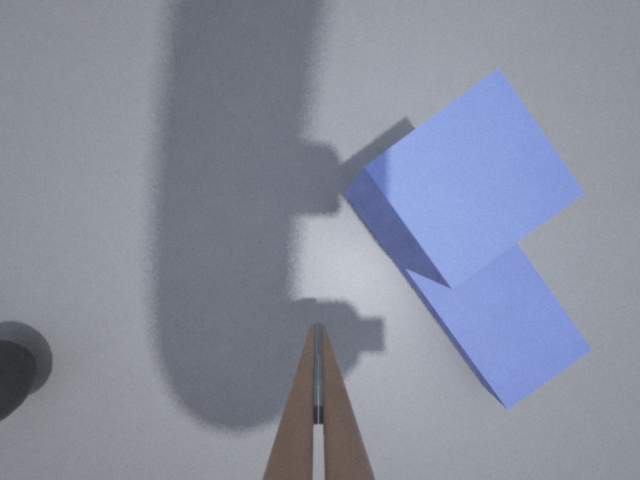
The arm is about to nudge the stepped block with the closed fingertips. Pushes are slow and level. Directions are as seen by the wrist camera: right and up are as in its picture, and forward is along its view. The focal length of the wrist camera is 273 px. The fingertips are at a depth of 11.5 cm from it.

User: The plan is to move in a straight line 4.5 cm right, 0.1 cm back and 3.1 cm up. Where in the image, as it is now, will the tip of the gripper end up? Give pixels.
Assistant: (423, 257)

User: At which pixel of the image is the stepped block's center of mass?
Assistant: (453, 235)

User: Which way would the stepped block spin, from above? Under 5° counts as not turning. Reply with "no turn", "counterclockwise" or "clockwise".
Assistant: no turn
